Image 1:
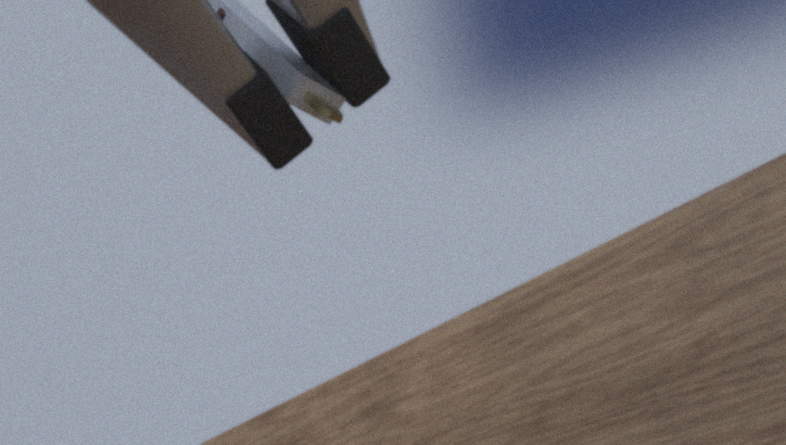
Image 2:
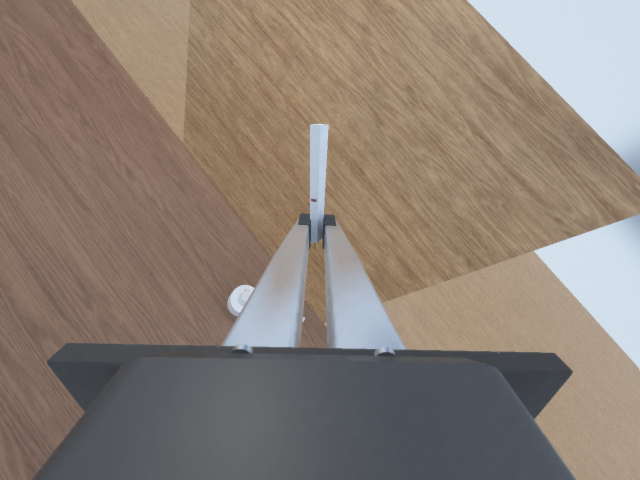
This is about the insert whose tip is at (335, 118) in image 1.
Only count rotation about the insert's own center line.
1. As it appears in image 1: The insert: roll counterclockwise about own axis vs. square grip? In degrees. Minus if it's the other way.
23
